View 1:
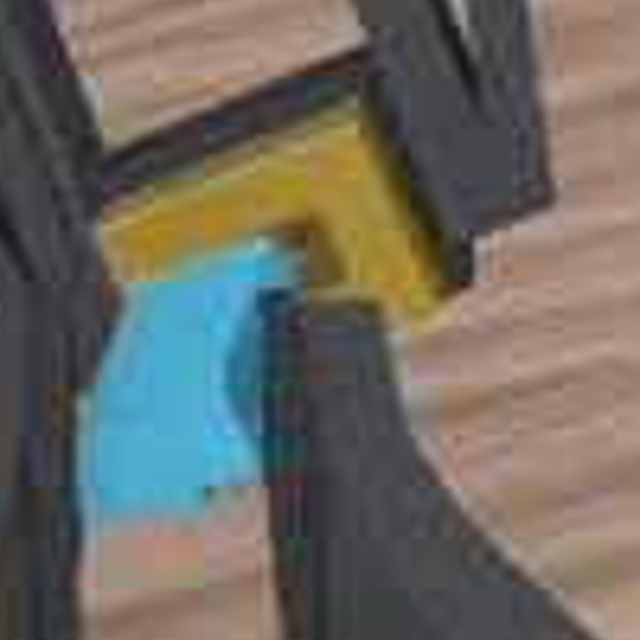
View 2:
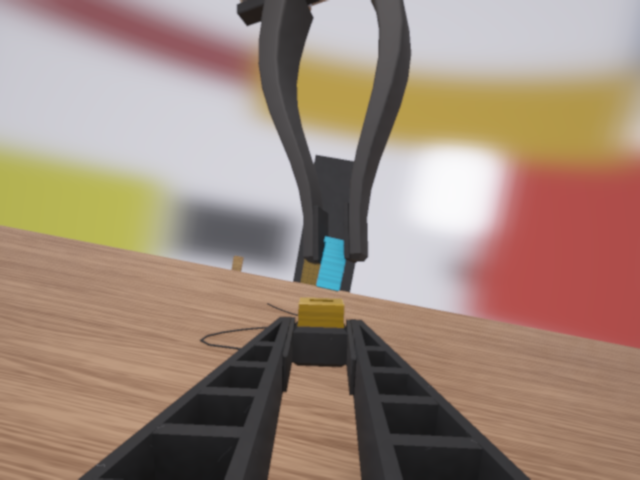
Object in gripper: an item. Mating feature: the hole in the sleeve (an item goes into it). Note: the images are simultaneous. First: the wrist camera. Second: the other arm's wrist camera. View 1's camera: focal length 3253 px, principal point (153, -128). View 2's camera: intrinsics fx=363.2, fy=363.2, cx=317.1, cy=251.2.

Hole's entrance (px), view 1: (263, 272)
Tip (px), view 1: (218, 288)
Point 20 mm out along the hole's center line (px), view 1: (235, 353)
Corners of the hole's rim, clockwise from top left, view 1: (177, 265), (318, 207), (350, 279), (209, 338)
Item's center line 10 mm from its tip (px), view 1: (187, 370)
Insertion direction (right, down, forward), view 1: [0.11, -0.09, 0.99]
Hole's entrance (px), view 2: (321, 300)
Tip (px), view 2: (327, 289)
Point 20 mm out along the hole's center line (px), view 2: (323, 249)
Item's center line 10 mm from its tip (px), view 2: (332, 264)
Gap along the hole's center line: 4.7 mm
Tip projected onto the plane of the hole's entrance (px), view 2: (326, 301)
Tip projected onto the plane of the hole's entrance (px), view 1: (225, 270)

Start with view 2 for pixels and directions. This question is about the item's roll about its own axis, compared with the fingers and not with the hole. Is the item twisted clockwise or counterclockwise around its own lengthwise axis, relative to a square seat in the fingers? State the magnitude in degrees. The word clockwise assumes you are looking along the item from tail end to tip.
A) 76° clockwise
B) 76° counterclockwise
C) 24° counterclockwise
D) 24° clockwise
C

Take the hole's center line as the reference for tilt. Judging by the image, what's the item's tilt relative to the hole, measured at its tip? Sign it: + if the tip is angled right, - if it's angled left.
-10°

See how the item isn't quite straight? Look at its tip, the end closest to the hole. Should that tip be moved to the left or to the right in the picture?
Right

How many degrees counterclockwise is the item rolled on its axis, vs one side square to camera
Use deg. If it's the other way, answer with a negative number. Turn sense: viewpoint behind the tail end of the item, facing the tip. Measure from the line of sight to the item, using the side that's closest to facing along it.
2

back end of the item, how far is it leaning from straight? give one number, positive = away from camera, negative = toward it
+12°

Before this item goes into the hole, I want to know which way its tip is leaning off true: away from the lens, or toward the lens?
Toward the lens

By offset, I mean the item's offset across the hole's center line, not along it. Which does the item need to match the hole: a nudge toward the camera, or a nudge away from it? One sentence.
It needs a nudge away from the camera.

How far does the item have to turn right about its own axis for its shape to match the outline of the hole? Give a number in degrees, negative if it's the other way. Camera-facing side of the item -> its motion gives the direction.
0

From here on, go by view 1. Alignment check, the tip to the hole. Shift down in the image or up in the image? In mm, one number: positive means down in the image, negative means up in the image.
0.1

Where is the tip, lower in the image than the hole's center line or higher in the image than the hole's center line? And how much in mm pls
0.1 mm higher
